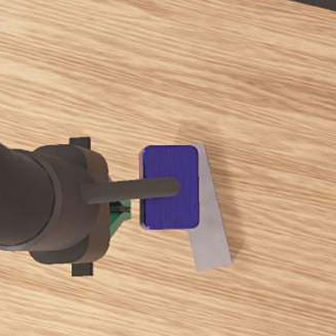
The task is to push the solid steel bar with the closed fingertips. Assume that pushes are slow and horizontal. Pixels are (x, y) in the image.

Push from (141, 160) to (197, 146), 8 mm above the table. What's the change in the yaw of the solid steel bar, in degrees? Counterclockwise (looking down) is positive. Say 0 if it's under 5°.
-26
